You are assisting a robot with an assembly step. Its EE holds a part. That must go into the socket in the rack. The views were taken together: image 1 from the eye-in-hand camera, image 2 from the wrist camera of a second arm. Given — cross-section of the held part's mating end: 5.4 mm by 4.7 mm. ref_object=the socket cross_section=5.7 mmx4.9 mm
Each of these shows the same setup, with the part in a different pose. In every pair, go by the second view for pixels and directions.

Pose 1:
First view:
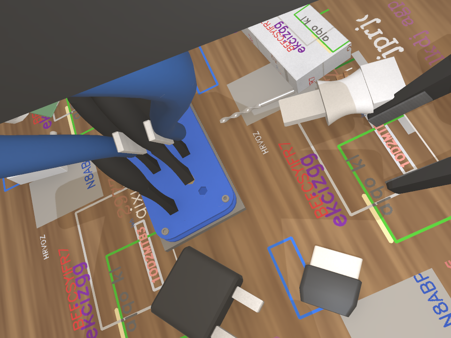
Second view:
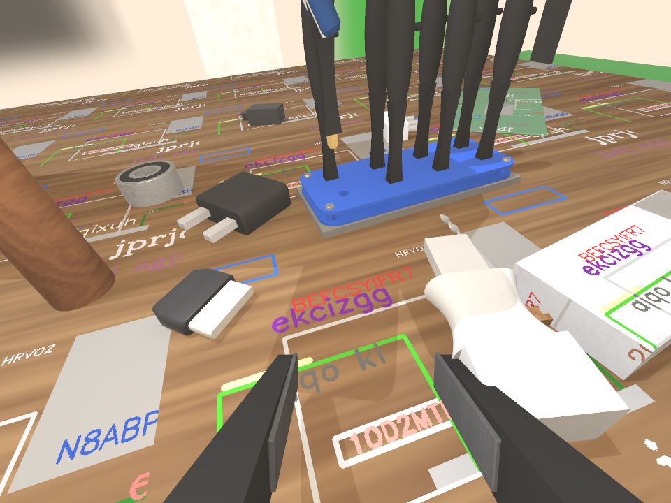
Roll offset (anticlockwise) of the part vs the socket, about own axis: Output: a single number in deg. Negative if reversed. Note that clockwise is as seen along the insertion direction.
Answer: 3

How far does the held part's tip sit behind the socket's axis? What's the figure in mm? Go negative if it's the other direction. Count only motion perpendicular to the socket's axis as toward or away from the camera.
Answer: -1.3

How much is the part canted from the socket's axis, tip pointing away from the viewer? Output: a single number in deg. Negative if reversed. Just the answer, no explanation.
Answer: 0
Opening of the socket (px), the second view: (343, 193)
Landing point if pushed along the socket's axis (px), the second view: (337, 195)
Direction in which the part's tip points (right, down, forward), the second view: [0.08, 0.77, 0.63]

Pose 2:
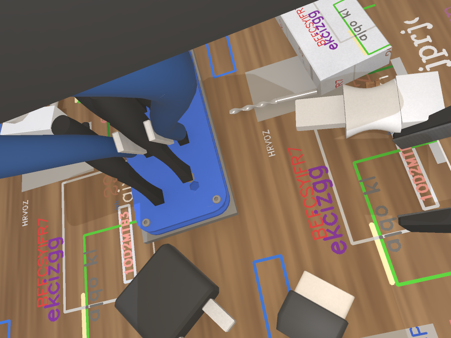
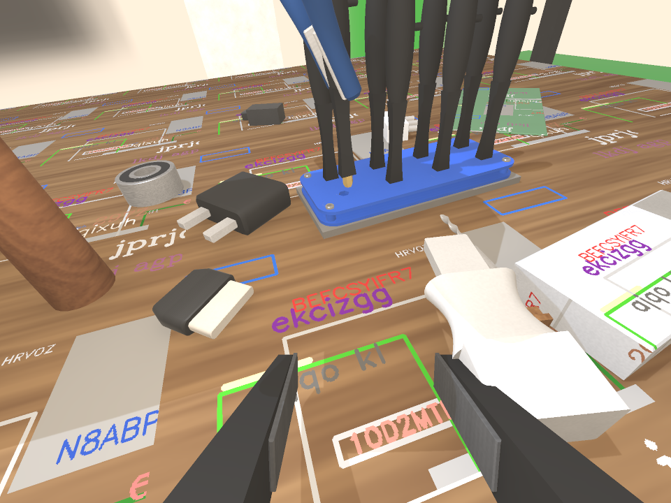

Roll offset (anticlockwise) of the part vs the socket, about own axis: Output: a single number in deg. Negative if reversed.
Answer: 0

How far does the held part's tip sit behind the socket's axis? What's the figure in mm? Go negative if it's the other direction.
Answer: 1.1

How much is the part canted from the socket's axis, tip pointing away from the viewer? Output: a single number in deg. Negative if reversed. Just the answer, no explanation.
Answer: 0
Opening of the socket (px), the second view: (343, 193)
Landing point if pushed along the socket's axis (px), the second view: (348, 191)
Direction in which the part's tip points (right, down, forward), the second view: [0.11, 0.76, 0.64]

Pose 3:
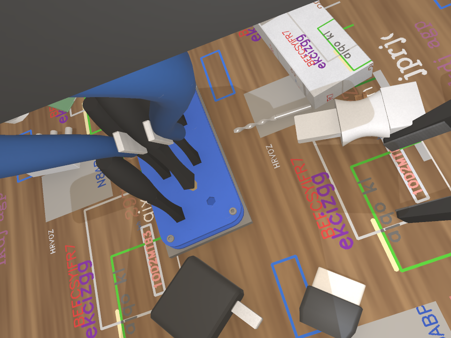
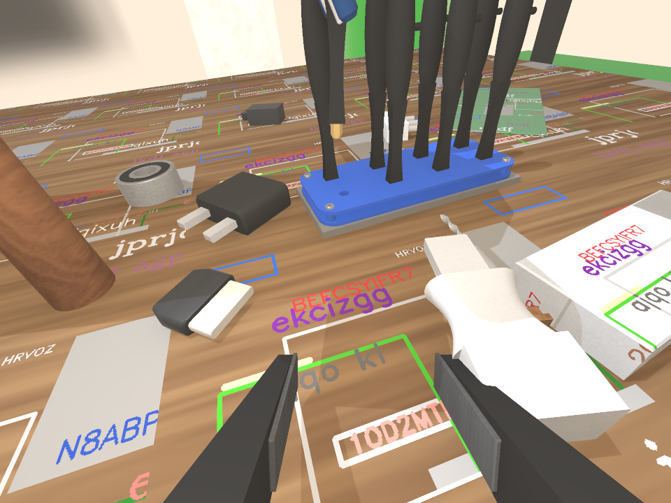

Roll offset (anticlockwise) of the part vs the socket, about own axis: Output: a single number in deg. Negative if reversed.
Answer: -17

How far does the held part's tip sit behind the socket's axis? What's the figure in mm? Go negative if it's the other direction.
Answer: 0.4

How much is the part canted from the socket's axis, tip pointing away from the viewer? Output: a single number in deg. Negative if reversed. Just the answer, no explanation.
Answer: -2
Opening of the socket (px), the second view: (343, 193)
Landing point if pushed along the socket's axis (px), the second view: (340, 193)
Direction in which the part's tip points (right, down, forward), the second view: [0.00, 0.79, 0.61]

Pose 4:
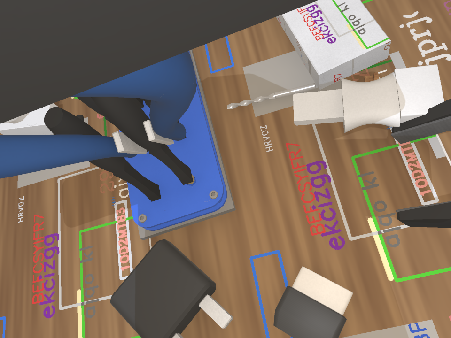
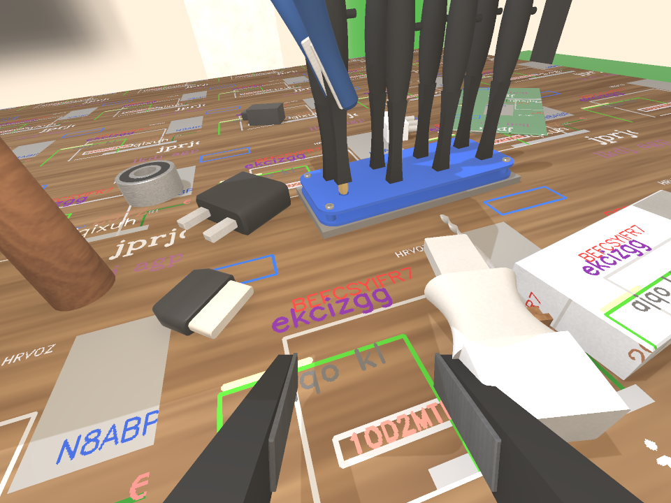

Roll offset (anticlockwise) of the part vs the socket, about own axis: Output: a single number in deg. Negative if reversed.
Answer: 0

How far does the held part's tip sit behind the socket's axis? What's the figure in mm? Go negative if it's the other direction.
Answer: 0.0

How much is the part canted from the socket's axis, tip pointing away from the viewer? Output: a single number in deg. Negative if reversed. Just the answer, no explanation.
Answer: 0
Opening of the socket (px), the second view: (343, 193)
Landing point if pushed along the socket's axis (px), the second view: (343, 193)
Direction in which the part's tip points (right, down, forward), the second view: [0.08, 0.77, 0.63]

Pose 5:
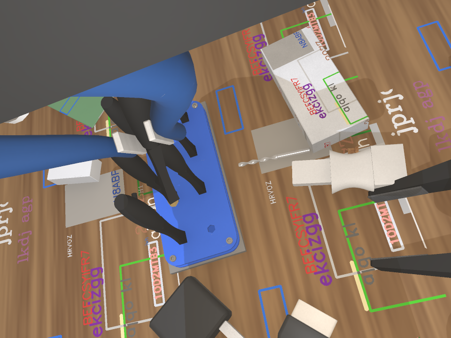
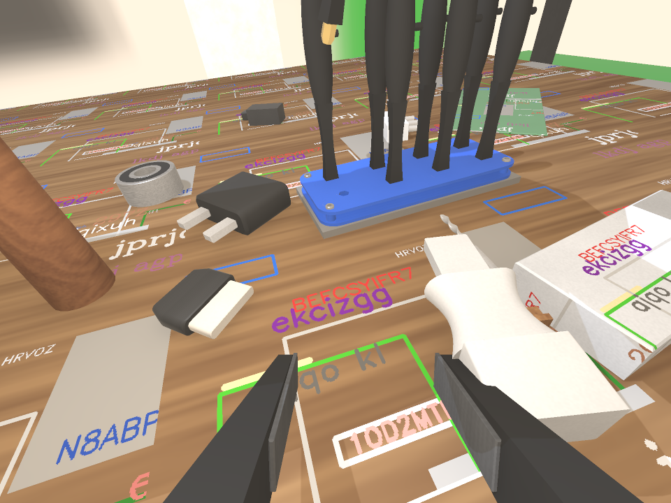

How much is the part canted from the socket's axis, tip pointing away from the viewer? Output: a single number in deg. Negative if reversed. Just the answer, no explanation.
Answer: 7
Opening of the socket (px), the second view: (343, 193)
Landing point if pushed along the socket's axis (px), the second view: (339, 193)
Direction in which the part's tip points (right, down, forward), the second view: [-0.21, 0.68, 0.70]
